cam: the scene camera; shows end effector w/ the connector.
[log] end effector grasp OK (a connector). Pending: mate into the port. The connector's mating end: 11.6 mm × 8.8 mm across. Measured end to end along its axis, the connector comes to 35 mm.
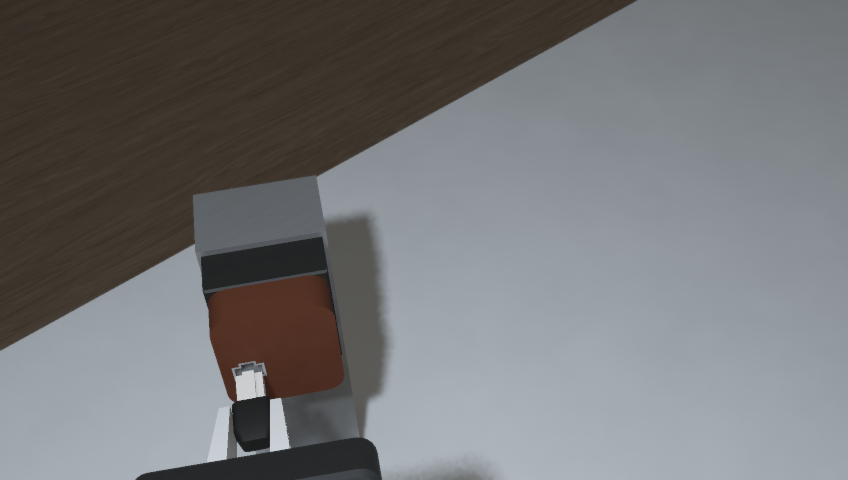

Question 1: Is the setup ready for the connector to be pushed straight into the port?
Yes. It's lined up and straight, so push it straight in.
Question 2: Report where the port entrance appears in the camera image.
(249, 371)
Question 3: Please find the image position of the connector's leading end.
(249, 378)
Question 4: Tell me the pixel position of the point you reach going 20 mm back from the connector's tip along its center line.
(253, 415)
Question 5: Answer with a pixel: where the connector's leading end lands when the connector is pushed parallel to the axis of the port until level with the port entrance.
(249, 371)
